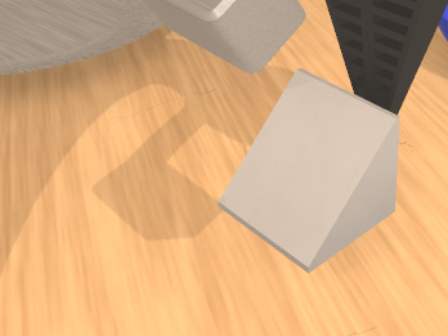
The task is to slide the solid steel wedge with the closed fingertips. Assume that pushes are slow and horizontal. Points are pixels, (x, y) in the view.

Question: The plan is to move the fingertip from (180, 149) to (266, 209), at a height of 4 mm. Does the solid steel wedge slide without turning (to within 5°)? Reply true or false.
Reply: false
